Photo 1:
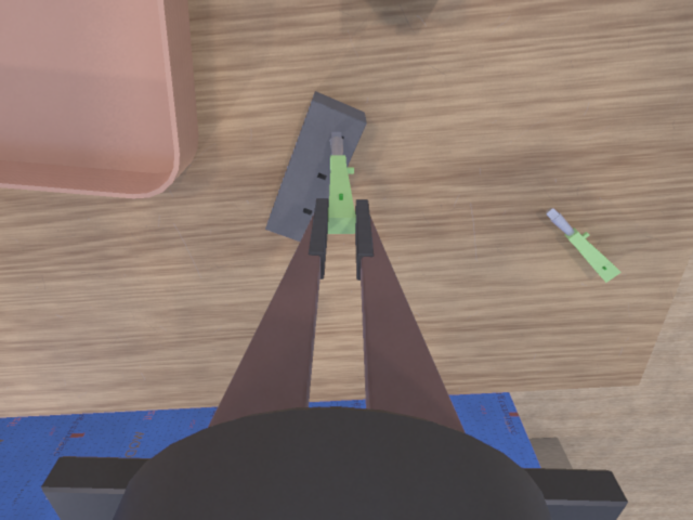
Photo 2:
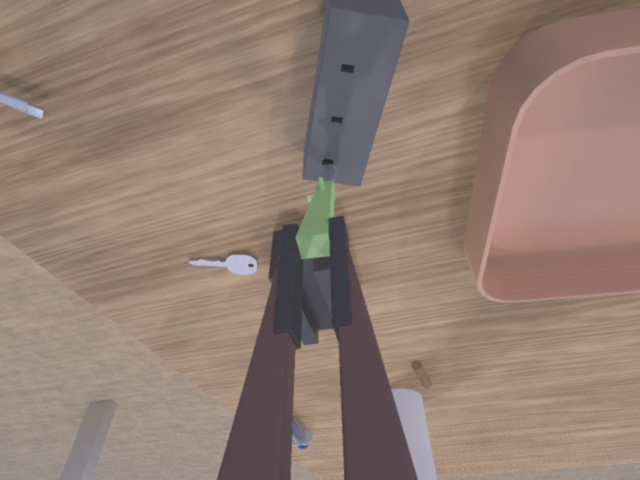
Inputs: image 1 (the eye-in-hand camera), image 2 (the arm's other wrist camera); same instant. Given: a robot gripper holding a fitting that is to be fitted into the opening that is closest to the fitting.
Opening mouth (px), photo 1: (337, 137)
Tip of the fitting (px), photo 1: (336, 133)
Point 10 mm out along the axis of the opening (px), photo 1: (337, 143)
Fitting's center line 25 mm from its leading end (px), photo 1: (338, 162)
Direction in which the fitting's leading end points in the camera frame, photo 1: [-0.04, -0.72, 0.69]
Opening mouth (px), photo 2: (327, 162)
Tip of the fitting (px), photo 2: (330, 166)
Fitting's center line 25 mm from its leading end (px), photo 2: (326, 189)
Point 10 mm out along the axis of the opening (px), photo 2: (328, 175)
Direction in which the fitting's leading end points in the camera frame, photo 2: [0.11, -0.52, 0.85]
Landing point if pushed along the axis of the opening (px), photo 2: (330, 165)
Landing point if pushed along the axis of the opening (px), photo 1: (336, 133)

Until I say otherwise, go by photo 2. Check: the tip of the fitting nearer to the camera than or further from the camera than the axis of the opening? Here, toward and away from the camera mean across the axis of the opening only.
Further

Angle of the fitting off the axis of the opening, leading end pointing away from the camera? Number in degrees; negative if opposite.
+15

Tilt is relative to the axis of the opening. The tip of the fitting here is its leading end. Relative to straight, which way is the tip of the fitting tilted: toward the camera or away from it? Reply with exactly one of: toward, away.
away

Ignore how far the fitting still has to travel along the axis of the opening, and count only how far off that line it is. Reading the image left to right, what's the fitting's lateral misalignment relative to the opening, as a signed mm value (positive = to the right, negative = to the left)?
+1.2 mm

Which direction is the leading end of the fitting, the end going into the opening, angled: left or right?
right

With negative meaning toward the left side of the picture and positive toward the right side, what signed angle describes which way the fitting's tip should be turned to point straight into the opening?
-5°

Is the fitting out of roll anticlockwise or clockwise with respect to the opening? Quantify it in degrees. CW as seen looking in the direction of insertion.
Anticlockwise, 21°

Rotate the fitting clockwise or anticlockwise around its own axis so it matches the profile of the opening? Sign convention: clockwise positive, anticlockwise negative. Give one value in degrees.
+21

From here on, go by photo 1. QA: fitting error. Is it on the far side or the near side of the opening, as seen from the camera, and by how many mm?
Near side, 2.2 mm

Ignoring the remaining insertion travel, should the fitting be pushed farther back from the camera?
Yes.

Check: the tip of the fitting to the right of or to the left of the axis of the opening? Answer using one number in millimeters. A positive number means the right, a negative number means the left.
-0.9

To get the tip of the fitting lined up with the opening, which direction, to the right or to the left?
Right
